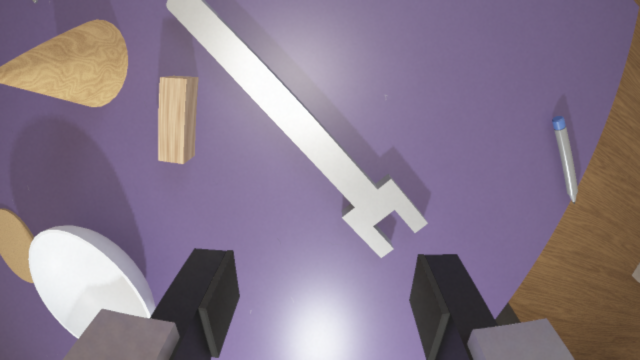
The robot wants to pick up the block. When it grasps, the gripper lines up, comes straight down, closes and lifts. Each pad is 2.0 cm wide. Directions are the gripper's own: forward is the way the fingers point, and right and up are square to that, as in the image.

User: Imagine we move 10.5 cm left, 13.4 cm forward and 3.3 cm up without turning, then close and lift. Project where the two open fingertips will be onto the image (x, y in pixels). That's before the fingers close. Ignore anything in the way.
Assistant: [149, 119] and [223, 117]

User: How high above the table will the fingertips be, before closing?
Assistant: 0.4 cm

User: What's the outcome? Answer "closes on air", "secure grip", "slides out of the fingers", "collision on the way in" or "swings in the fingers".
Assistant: secure grip

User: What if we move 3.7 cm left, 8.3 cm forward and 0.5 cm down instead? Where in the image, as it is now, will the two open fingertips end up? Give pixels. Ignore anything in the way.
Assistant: [212, 194] and [314, 196]

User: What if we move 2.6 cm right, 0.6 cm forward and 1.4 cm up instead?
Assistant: [311, 234] and [482, 233]
